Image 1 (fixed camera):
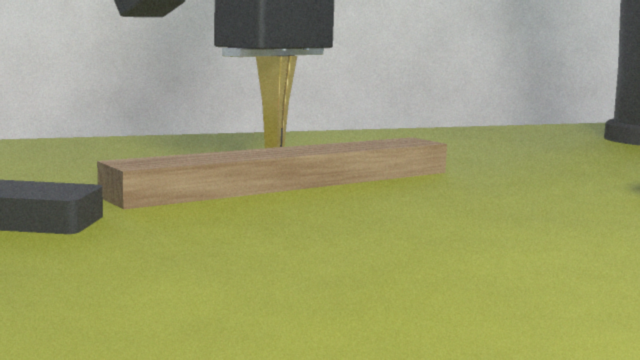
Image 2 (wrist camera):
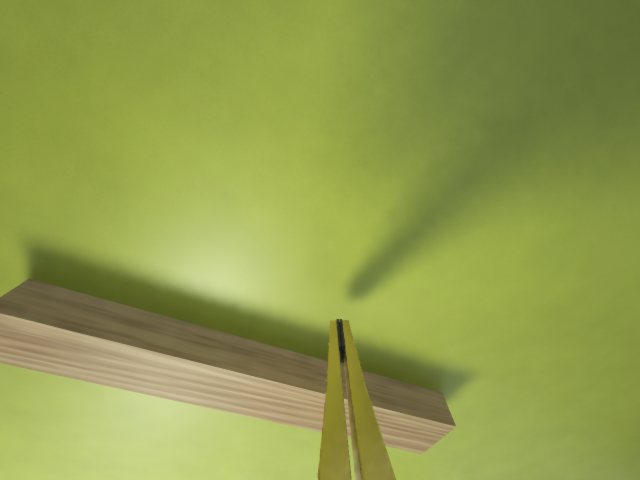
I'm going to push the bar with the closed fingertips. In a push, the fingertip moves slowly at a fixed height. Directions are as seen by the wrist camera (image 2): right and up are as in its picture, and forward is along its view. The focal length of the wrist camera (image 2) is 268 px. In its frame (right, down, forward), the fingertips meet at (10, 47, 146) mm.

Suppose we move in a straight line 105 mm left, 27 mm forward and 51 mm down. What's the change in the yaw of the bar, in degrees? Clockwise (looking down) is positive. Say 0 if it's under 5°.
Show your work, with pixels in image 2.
The push goes from (338, 326) to (173, 392).
In image 2, it goes mostly left.
The center of mass is at (255, 379).
The push's line passes above the center of mass.
Pushing left, above the center of mass, turns it counterclockwise.
Answer: -20
